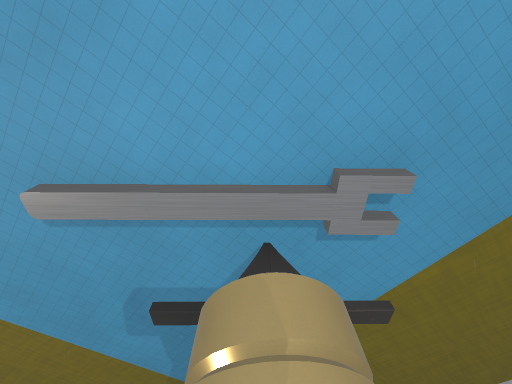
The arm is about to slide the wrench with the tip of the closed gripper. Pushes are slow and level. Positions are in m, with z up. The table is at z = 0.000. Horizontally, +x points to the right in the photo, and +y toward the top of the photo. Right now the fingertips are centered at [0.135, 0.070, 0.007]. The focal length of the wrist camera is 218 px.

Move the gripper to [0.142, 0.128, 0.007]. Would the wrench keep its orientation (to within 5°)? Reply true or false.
false

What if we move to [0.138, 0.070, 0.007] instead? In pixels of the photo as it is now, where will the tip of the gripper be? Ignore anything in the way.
[270, 246]

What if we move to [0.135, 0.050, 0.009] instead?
[266, 267]

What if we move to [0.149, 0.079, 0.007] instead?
[286, 236]

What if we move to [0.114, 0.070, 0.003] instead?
[238, 243]

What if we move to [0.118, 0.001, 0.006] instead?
[245, 304]

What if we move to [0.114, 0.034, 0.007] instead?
[239, 280]
